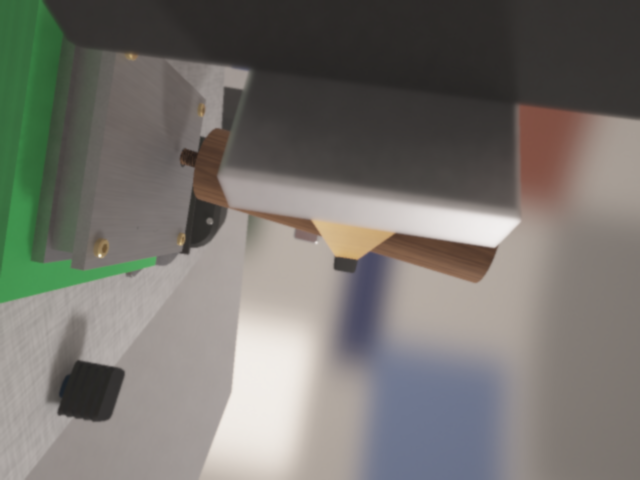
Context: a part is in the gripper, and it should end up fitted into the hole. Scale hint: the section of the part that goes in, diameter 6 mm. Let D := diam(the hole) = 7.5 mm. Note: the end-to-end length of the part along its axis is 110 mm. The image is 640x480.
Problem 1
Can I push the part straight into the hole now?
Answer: Not yet. Tilt the part's rear end 7.0° toward the top of the picture and 4.0° to the far side, pivoting on its leading end. Shift the part 6.6 mm to the far side. Then push it straight in.

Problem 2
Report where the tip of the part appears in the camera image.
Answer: (183, 156)

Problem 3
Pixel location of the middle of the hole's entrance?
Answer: (183, 157)

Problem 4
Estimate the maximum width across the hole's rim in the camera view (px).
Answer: 20 px

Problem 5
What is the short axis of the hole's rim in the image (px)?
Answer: 7 px

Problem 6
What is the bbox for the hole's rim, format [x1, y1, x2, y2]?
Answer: [179, 147, 187, 167]

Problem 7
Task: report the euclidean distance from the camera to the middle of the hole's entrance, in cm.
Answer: 17.2 cm

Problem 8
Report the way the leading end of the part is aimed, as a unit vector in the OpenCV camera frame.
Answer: [-0.95, -0.30, 0.08]

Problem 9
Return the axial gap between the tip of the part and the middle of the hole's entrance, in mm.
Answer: 2.2 mm

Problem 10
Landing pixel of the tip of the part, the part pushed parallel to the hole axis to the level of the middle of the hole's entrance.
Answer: (177, 155)
